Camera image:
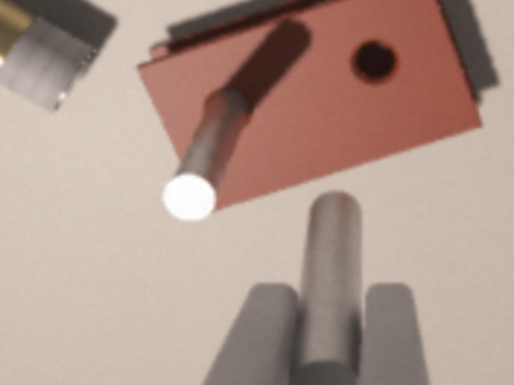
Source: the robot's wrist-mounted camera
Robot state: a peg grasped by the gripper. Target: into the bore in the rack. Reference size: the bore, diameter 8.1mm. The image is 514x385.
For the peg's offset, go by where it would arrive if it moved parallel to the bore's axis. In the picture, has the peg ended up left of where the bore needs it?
Yes

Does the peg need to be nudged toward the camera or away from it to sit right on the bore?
Toward it

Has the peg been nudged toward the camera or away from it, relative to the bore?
Away from it

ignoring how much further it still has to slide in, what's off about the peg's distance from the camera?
it's too far

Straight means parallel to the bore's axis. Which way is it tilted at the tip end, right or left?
left

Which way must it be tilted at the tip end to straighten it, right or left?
right

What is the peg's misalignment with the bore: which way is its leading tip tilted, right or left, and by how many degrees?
Left, 3 degrees

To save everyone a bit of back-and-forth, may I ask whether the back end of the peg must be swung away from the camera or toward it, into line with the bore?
Away
